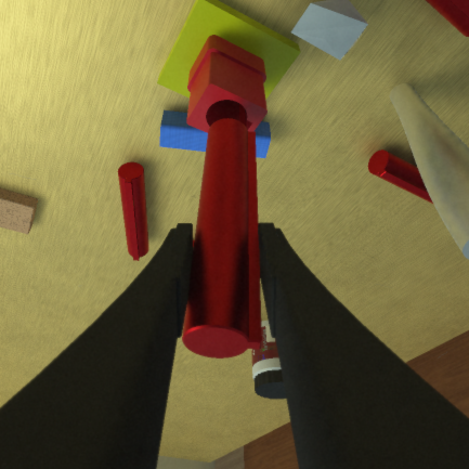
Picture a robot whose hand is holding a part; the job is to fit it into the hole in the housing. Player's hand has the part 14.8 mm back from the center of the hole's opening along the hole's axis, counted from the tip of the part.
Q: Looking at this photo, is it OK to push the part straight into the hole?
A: No. Swing the part's rear end 2 deg right, pivoting on its tip. Twist it 29 deg clockwise, as seen from its rear end. Shift the part 0.8 mm left. Then push it straight in.
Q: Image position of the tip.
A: [228, 134]
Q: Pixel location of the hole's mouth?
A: [226, 117]
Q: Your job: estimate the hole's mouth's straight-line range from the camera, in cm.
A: 19.8 cm
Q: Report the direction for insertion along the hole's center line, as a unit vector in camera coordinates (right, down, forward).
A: [0.02, -0.66, 0.75]
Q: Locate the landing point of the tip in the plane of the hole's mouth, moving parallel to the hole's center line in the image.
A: [228, 116]
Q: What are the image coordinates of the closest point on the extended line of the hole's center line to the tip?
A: [226, 135]
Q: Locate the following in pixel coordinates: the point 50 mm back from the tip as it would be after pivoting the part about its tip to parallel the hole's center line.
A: [228, 216]
